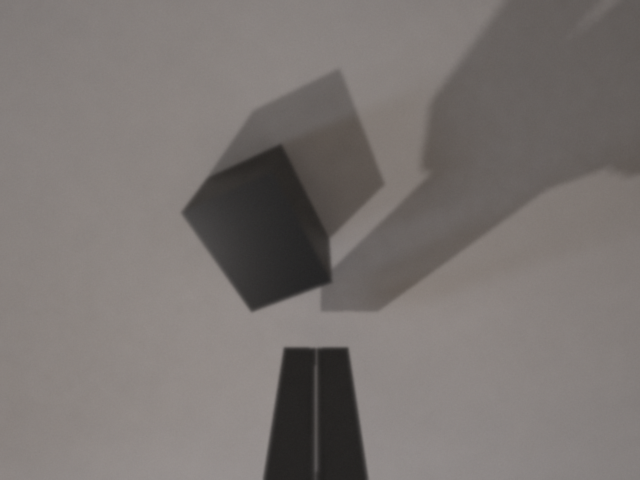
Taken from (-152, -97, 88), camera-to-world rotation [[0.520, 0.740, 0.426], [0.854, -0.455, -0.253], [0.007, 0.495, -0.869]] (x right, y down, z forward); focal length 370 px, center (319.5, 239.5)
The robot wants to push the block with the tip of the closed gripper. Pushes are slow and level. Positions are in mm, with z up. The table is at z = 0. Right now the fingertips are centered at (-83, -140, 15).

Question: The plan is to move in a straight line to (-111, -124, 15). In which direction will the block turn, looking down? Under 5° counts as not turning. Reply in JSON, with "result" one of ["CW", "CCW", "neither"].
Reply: {"result": "CCW"}
